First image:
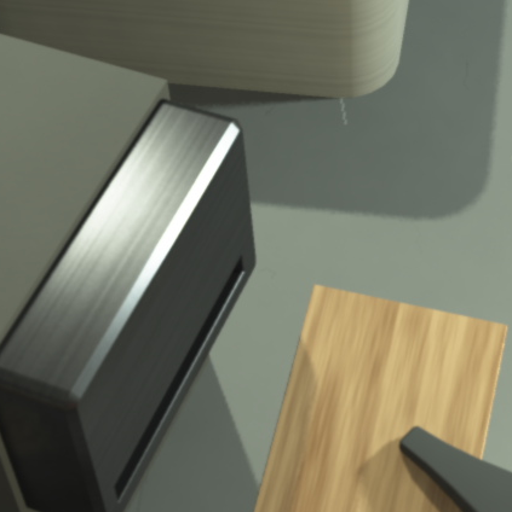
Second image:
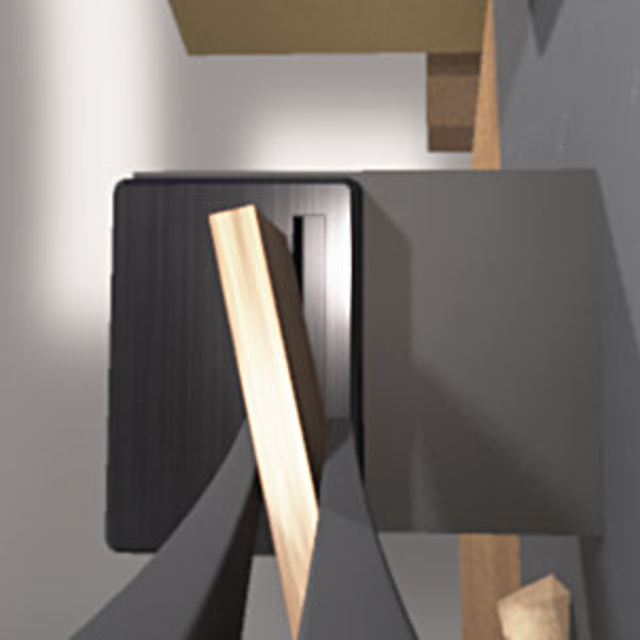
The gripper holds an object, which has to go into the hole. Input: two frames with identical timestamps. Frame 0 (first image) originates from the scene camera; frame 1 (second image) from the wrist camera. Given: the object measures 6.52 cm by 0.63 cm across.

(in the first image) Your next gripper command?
Swing the object's back end 6° toward the bottom of the picture and 6° toward the viewer, pivoting on its leading end. Twist it 14° clockwise, as seen from its back end. Move the object 3.9 mm toward the top of the picture and 1.6 mm toward the viewer. Then guide it straight in.
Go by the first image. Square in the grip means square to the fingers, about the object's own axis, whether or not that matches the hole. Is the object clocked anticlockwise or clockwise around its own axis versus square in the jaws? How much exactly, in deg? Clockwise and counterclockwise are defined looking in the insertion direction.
anticlockwise, 14°
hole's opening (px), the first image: (183, 371)
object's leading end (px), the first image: (279, 421)
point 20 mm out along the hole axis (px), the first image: (264, 398)
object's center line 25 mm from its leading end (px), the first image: (388, 446)
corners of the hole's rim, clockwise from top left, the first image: (241, 254), (243, 271), (118, 502), (114, 486)
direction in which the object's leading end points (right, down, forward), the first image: [-0.97, -0.19, 0.13]
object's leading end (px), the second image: (308, 413)
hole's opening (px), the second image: (308, 370)
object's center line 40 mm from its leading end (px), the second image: (285, 447)
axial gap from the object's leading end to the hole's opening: 24.6 mm
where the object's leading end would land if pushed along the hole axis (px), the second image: (323, 382)
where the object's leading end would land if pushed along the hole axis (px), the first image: (180, 388)
